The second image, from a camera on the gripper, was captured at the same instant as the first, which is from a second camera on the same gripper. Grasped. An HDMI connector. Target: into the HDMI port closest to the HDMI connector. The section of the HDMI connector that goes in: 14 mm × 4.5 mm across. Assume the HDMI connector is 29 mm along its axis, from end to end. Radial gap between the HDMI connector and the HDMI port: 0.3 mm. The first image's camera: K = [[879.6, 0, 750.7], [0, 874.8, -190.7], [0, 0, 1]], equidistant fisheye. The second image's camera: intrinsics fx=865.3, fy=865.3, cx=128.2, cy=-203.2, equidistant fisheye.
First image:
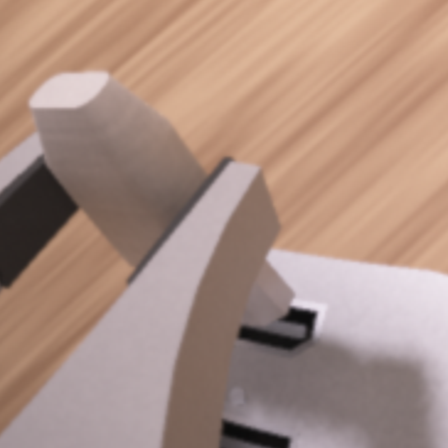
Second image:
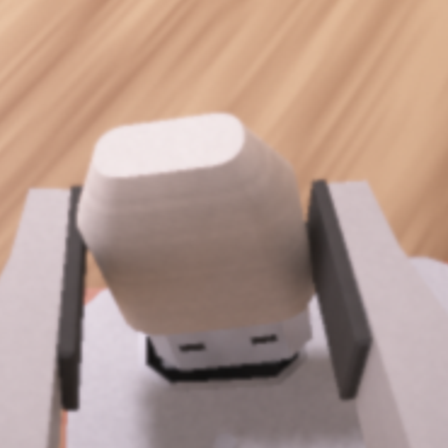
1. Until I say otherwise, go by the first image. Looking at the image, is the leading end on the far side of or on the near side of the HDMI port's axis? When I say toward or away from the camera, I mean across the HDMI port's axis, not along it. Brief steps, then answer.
Leading end at (238, 306), HDMI port at (257, 321)
Gap along the axis ≈ 5.4 mm
Pushed straight in, it lands at (266, 323)
Its miss has a component of 8.7 px to the near side
Scale that way ≈ 7.7 px/mm
Offset = 8.7 / 7.7 = 1.1 mm
=> near side

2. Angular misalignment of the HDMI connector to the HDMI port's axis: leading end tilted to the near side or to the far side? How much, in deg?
near side, 14°

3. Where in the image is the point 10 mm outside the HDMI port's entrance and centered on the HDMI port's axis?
(204, 287)

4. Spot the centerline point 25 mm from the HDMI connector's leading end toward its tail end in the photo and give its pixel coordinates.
(89, 121)

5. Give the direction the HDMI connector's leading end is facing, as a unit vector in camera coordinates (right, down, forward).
[0.24, 0.89, 0.38]

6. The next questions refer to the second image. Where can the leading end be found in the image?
(235, 344)

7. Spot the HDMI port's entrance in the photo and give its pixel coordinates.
(222, 356)

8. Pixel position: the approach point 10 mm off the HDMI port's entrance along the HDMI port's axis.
(222, 334)

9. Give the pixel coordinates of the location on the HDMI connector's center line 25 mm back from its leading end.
(178, 177)

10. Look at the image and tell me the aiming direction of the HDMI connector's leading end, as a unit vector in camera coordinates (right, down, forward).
[0.24, 0.89, 0.38]

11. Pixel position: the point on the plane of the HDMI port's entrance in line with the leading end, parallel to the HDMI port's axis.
(234, 356)
